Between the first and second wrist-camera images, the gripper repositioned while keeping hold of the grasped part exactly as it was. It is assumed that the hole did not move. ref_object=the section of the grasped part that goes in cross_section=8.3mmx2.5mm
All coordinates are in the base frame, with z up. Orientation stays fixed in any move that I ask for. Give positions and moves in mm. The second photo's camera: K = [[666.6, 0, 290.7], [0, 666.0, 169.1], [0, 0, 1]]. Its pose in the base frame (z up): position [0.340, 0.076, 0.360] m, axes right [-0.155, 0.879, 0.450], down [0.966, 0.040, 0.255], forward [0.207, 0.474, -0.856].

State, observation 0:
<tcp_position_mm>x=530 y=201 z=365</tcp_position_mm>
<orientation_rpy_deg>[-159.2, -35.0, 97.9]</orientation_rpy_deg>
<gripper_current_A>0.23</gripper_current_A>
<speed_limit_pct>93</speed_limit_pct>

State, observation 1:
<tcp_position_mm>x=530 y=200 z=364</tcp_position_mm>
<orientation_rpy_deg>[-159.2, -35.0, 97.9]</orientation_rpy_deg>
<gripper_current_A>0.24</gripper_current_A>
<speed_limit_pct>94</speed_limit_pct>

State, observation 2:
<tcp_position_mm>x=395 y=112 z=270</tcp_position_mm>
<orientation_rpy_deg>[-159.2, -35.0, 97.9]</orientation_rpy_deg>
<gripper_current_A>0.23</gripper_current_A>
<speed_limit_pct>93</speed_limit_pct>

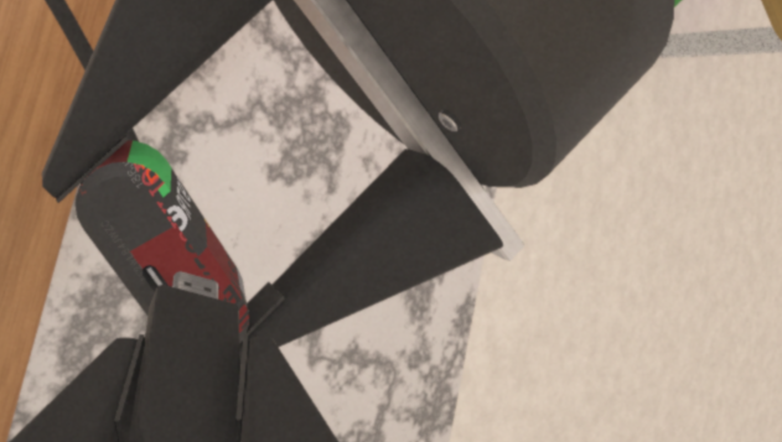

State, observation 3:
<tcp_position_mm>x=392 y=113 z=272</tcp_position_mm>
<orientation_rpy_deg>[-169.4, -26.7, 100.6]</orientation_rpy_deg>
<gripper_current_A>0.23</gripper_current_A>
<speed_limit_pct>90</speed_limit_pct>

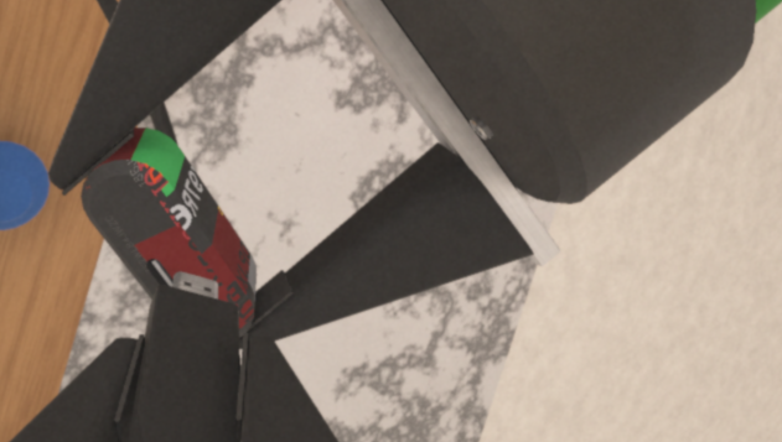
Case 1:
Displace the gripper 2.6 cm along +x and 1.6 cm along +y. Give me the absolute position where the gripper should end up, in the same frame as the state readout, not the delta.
x=418 y=129 z=272

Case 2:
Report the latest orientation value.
[-169.4, -26.7, 100.6]

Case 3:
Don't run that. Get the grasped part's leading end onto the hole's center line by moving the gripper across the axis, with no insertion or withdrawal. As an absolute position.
x=395 y=107 z=268

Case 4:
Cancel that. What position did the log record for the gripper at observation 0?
x=530 y=201 z=365

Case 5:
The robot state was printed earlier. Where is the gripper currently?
x=392 y=113 z=272
